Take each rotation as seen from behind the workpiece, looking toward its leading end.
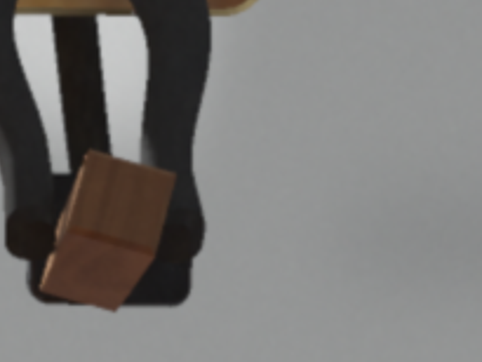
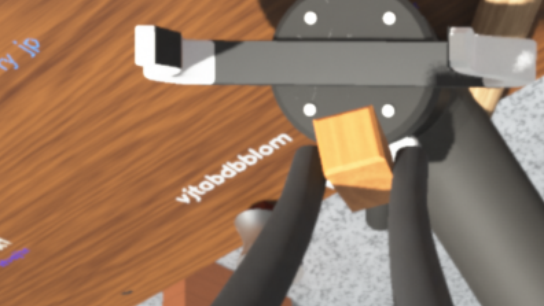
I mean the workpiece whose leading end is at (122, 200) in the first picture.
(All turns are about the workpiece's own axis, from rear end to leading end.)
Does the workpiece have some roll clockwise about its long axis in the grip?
no
